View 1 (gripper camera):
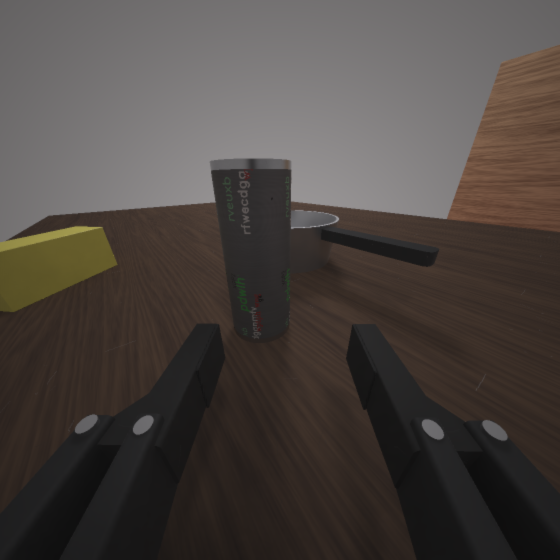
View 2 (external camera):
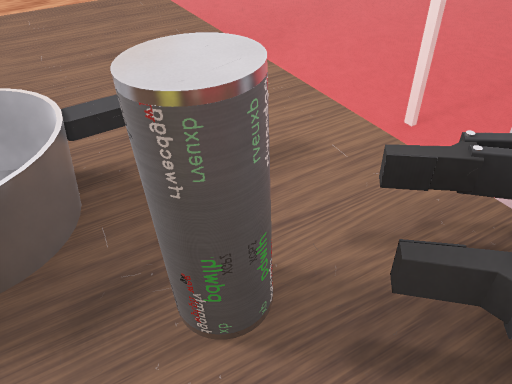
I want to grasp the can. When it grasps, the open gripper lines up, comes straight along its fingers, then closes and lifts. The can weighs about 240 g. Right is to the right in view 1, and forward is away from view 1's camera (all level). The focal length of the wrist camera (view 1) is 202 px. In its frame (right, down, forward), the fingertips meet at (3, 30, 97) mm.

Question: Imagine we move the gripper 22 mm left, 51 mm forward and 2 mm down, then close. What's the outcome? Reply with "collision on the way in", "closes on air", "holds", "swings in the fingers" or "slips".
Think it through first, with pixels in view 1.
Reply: Open fingertips: (209, 292) and (295, 292)
Their height above the table: 52 mm
Way in: clear.
Between the pads: nothing. They close 3 mm short of it.
Answer: closes on air
